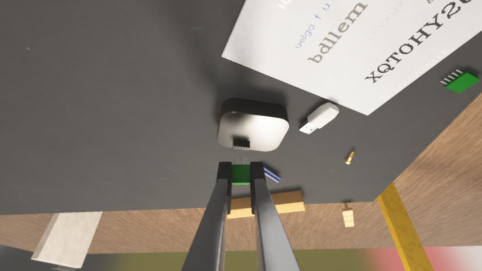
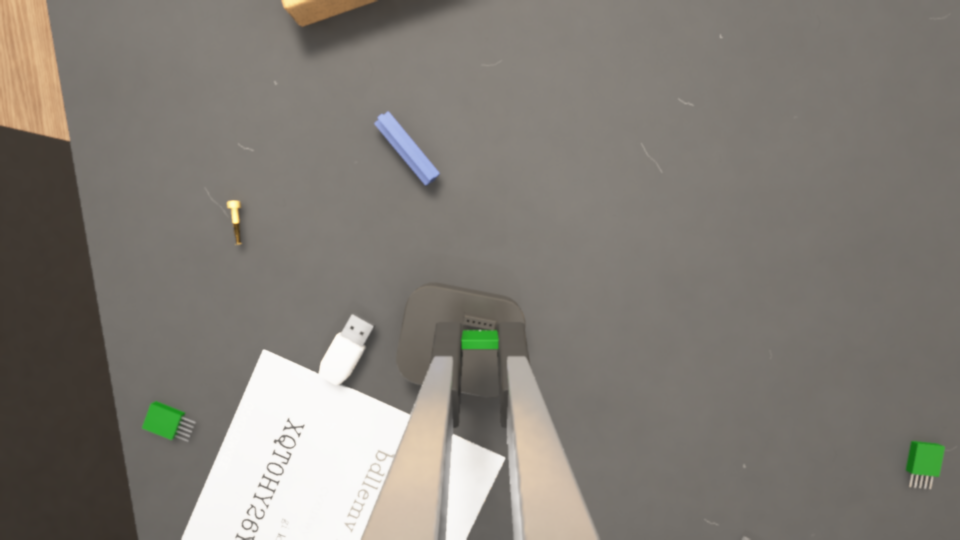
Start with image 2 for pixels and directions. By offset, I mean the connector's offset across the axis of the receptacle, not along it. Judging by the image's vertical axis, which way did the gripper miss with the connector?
Down
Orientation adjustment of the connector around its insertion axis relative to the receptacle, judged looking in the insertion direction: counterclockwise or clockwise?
clockwise
